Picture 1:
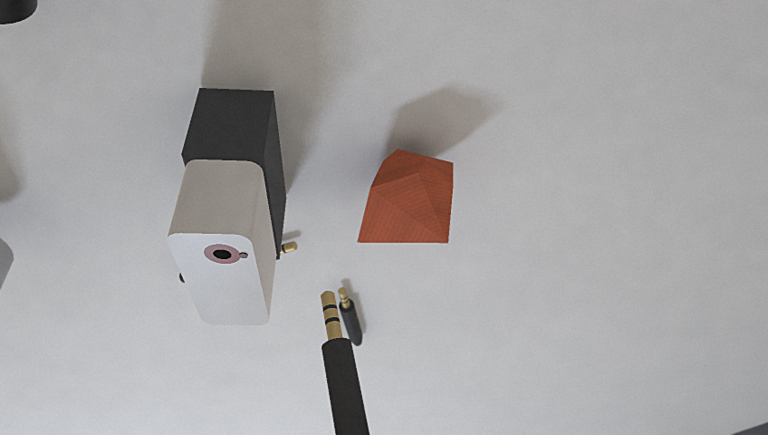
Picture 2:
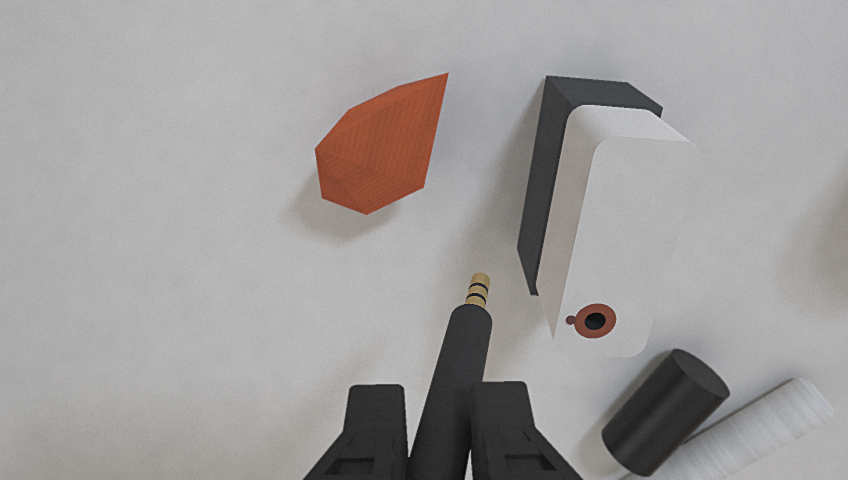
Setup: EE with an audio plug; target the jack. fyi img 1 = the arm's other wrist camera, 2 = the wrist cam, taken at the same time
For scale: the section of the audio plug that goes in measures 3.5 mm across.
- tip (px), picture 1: (327, 293)
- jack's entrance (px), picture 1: (222, 254)
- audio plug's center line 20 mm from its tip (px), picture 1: (340, 369)
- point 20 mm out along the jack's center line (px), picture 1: (207, 333)
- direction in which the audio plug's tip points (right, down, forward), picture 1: [-0.22, -0.78, 0.59]
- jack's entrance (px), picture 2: (595, 321)
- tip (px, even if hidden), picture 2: (481, 279)
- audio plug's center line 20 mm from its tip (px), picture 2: (466, 343)
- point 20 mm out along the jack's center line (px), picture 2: (624, 387)
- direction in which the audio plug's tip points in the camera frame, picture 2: [0.20, -0.44, 0.87]
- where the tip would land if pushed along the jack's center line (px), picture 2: (479, 267)
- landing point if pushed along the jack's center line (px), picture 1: (327, 278)

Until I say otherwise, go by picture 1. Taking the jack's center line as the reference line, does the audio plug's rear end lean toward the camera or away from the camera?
toward

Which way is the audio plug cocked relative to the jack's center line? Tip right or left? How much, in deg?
left, 11.0°

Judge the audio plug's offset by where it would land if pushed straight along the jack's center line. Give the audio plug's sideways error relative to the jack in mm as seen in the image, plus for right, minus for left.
+25.8 mm

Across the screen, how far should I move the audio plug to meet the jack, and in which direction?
25.8 mm to the left

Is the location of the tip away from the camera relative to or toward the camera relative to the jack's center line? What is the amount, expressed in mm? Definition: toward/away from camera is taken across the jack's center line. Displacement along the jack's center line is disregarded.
away, 6.5 mm
